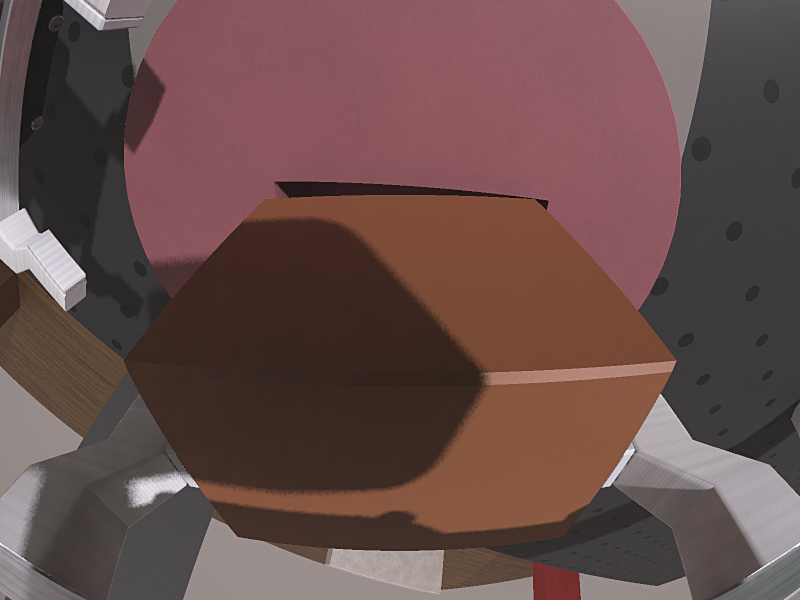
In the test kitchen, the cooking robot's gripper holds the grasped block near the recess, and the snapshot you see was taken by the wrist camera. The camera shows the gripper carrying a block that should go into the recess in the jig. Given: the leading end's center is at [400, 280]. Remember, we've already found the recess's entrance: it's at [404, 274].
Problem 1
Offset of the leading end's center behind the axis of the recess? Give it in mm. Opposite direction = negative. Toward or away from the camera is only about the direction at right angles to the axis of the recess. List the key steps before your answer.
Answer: Leading end at [400, 280], recess at [404, 274]
Gap along the axis ≈ 8.7 mm
Pushed straight in, it lands at [404, 260]
Its miss has a component of 13.3 px toward the viewer
Scale that way ≈ 3.34 px/mm
Offset = 13.3 / 3.34 = 4.0 mm
Final answer: -4.0
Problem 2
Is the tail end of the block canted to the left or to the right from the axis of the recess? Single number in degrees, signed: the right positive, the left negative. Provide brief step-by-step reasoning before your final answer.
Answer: Leading end at [400, 280]
50 mm back along its center line: [400, 475]
If it were straight, that would be at [358, 488]
The difference has a component of 36.9 px to the right
At about 7.57 px/mm, that's 36.9 / 7.57 = 4.9 mm
Its tail end leans asin(4.9 / 50) = 6° that way, so its leading end points to the left
Final answer: 6
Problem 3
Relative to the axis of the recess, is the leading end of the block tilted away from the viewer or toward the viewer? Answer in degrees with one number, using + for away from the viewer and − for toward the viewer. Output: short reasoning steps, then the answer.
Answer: If it were straight, the block would be seen about 35° from end-on
It's seen about 29° from end-on
Its tail end leans 35 - 29 = 6° toward the viewer, so its leading end points away from the viewer
Final answer: 6
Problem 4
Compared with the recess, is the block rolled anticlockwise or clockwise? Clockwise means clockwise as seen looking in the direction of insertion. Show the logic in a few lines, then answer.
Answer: Across its leading end, its midline runs from [281, 281] to [518, 281]
Matched to the recess, that would run from [281, 277] to [517, 284]
So it's rolled about 2° anticlockwise
Final answer: anticlockwise
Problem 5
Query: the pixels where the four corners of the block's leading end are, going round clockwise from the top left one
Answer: [269, 201], [530, 201], [505, 346], [294, 346]
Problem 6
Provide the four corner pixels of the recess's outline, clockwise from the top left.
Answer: [273, 181], [548, 200], [509, 351], [297, 330]
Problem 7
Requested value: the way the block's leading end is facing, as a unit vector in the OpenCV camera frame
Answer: [0.00, -0.53, 0.85]
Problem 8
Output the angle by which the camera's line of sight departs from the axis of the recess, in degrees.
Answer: 34°
